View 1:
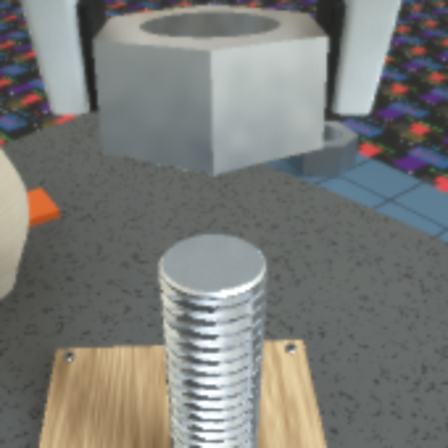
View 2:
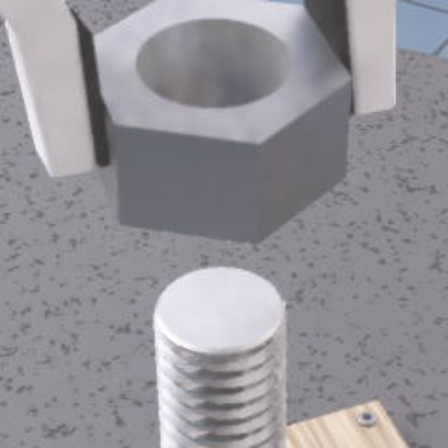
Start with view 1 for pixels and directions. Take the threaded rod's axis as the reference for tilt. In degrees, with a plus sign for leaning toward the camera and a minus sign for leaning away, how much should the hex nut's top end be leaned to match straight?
+3°
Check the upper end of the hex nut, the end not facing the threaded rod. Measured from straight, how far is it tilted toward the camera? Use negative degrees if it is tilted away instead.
-3°
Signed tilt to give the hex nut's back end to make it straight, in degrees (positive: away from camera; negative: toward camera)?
-3°
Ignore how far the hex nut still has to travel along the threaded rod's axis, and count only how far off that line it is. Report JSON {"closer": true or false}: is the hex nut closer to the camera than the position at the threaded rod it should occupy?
{"closer": true}
